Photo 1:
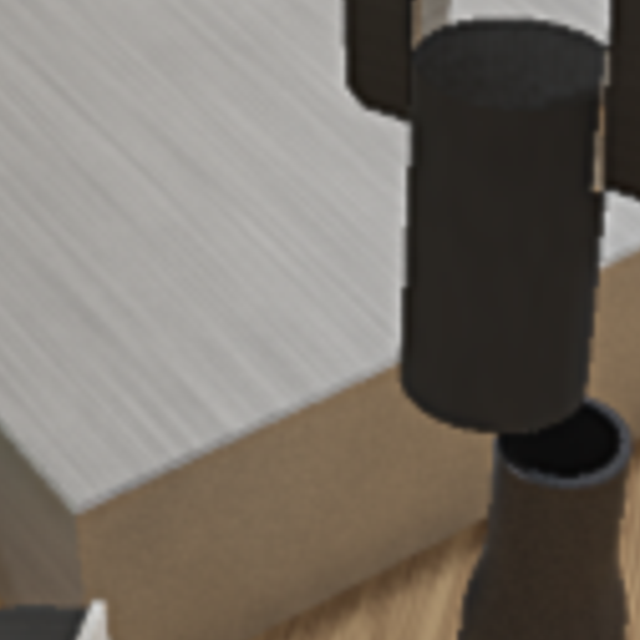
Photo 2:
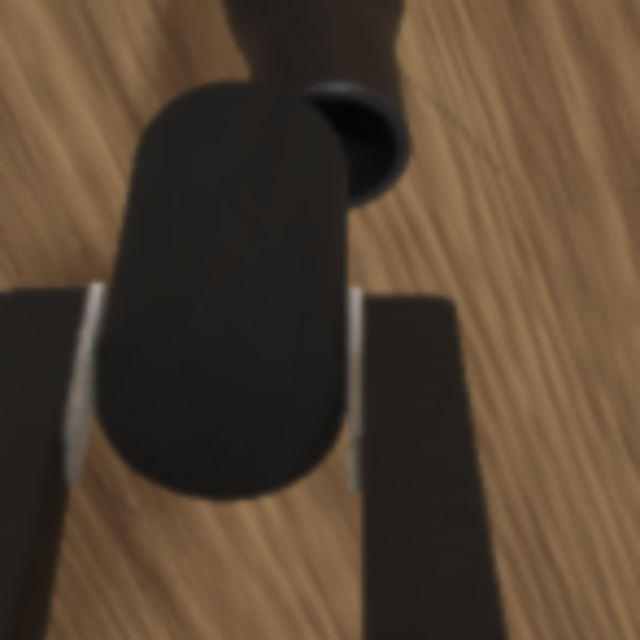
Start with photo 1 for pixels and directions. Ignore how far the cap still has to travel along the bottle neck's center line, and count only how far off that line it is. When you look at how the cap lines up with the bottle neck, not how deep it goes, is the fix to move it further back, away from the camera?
No

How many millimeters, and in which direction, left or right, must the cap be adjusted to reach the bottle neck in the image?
6.5 mm, right

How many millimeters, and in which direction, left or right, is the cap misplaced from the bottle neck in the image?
6.5 mm, left

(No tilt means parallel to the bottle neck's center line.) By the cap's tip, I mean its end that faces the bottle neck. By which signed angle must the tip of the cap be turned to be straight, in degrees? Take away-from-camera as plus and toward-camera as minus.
+9.1°
